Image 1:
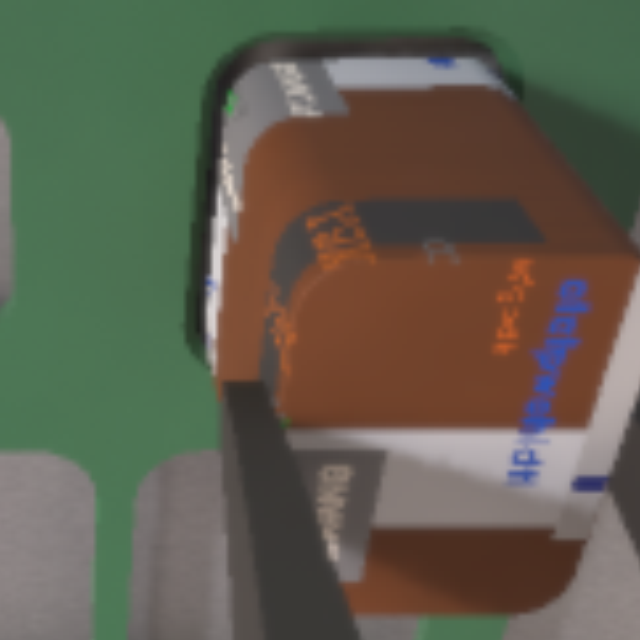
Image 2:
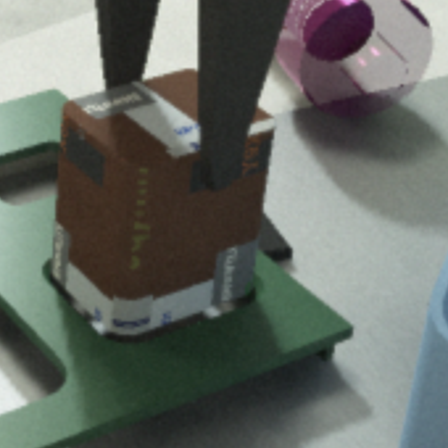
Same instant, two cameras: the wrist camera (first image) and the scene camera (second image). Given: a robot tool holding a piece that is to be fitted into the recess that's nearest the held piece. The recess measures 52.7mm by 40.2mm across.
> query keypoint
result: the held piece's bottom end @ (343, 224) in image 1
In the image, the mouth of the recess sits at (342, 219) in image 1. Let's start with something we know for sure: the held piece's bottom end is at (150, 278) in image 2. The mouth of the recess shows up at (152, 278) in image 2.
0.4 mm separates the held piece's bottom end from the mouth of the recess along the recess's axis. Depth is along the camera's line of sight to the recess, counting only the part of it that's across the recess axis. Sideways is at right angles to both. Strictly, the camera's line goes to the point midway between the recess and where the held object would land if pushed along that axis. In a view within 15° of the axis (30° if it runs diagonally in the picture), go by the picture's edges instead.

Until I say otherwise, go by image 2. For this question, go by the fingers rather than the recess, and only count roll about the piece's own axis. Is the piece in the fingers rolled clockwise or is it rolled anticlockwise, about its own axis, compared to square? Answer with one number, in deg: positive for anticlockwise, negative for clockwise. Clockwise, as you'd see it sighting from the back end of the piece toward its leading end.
0.0
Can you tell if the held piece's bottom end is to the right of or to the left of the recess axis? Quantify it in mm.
0.4 mm left
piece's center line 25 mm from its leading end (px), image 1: (381, 312)
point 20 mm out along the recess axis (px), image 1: (372, 288)
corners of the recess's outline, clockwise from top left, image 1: (220, 46), (521, 41), (445, 365), (192, 367)
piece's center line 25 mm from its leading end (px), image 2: (158, 207)
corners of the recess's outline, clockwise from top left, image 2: (38, 265), (181, 218), (269, 291), (118, 345)
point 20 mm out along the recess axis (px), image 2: (158, 221)
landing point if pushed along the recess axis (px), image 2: (150, 279)
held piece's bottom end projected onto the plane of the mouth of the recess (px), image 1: (342, 223)
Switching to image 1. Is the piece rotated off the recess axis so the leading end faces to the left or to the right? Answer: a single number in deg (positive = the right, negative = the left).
0.0
